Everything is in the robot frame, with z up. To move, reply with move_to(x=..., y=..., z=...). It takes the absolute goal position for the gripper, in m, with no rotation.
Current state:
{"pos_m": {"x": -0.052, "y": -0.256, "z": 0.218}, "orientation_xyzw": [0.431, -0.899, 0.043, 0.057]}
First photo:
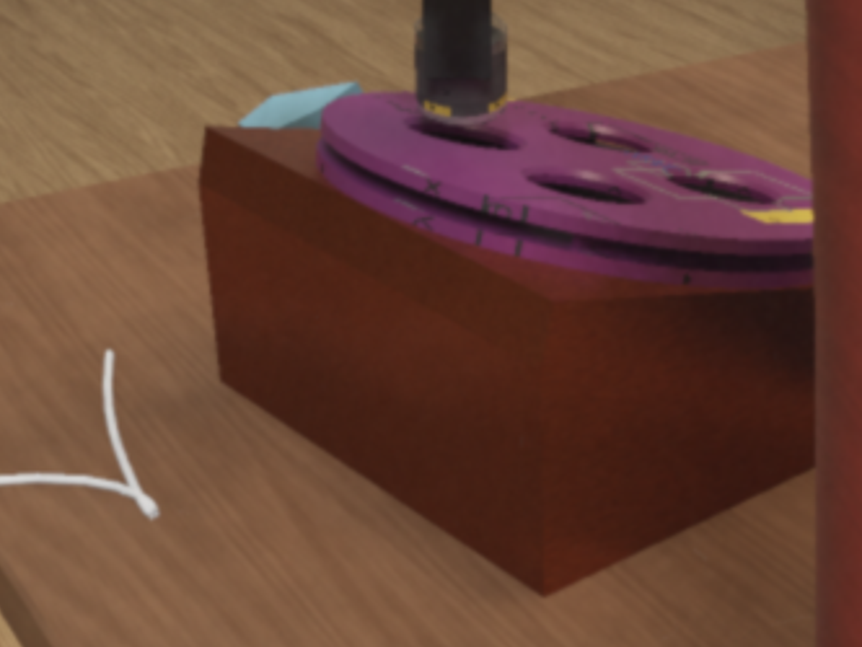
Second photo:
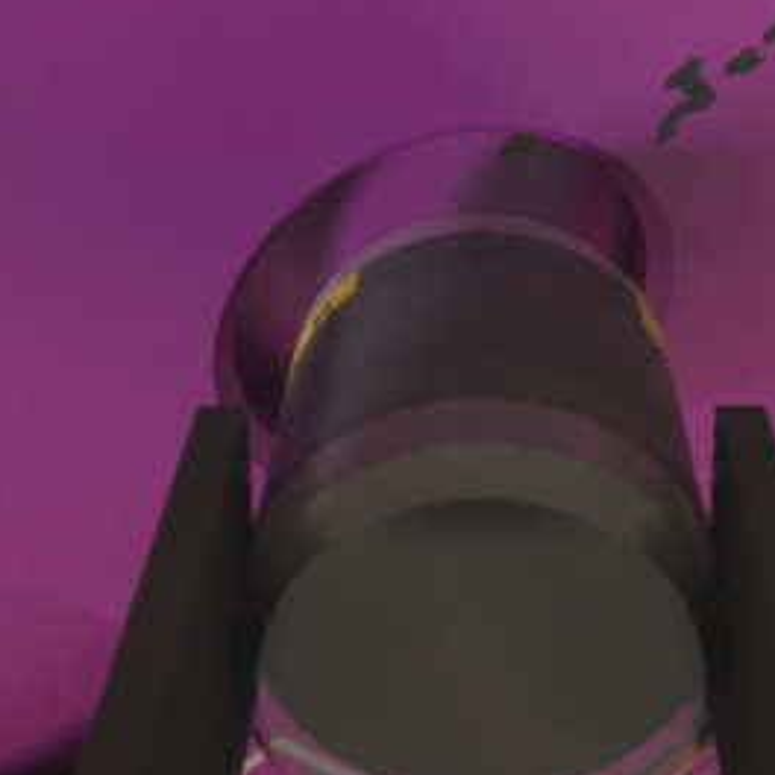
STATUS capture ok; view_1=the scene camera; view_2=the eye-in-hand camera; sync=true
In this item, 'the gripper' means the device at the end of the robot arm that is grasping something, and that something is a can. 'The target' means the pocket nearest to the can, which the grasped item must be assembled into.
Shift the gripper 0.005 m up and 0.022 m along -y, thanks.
move_to(x=-0.052, y=-0.278, z=0.223)
